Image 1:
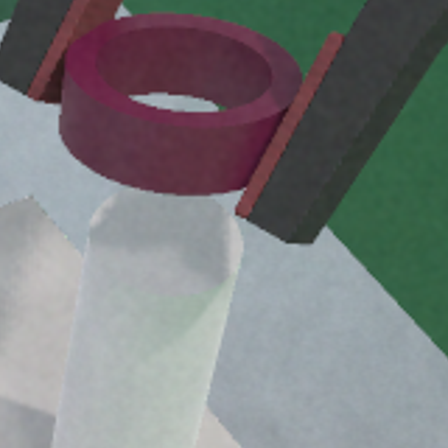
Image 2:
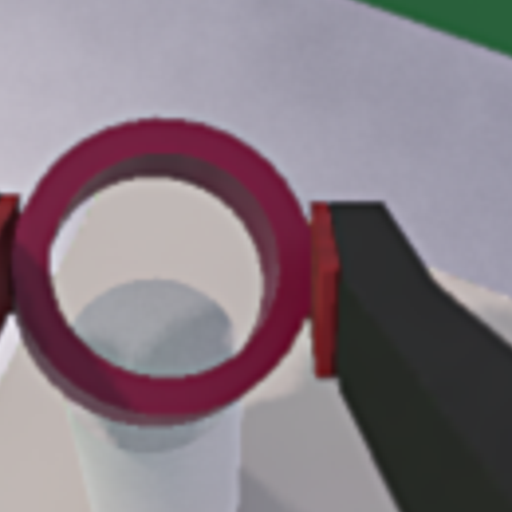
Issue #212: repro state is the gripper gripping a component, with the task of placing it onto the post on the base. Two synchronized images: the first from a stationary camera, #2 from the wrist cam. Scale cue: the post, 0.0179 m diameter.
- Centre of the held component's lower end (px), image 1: [173, 136]
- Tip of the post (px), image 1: [165, 238]
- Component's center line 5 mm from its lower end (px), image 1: [179, 96]
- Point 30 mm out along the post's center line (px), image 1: [206, 43]
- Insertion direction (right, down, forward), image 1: [-0.02, 0.61, 0.79]
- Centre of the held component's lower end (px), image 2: [155, 282]
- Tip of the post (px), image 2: [151, 363]
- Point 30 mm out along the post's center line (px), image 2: [138, 235]
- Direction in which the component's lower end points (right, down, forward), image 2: [-0.20, 0.29, 0.94]
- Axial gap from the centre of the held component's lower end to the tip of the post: 16.8 mm
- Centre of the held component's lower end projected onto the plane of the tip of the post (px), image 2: [161, 349]
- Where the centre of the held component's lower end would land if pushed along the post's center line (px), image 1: [152, 242]

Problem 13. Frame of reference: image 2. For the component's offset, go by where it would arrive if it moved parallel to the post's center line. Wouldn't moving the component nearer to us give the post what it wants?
Yes

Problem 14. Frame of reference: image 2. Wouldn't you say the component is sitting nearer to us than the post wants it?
No

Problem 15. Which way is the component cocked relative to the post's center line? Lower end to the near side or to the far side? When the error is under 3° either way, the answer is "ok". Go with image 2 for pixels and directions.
Far side

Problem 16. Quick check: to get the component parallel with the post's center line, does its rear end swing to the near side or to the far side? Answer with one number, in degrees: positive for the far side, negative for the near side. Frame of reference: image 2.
12

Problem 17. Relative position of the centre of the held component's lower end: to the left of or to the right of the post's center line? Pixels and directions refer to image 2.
Right

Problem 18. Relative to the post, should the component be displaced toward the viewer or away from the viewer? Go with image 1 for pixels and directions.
Away from the viewer

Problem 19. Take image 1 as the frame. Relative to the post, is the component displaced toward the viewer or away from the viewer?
Toward the viewer
